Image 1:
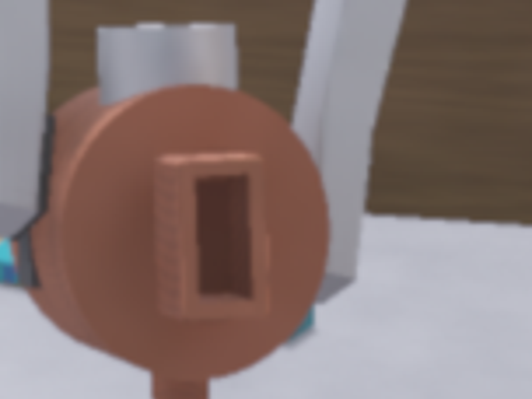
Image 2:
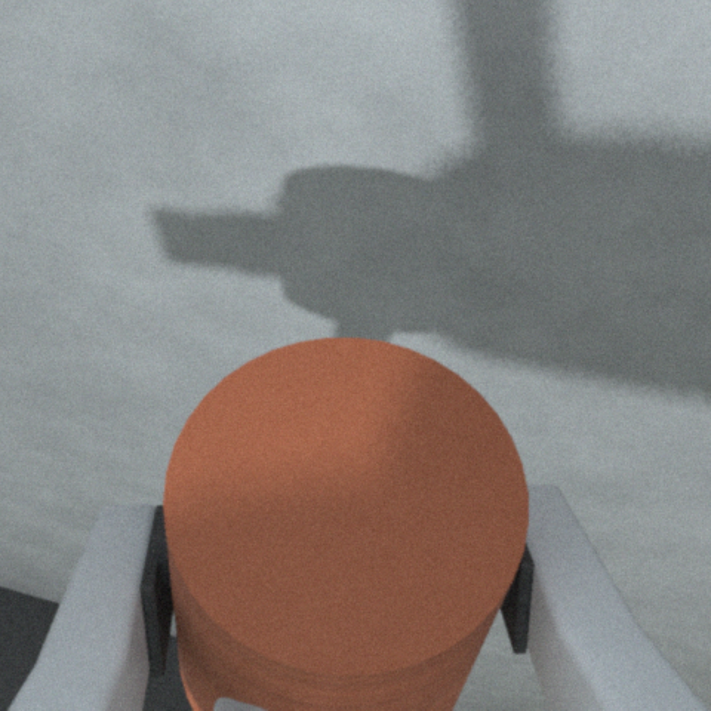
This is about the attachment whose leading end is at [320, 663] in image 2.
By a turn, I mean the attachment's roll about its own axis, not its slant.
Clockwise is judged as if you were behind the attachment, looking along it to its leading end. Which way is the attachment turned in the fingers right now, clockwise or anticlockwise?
Clockwise

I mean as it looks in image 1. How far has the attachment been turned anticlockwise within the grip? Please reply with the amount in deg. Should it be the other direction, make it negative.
15

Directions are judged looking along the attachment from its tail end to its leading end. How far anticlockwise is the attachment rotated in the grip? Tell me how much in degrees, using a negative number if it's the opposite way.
-15

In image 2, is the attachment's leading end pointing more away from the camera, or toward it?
Away
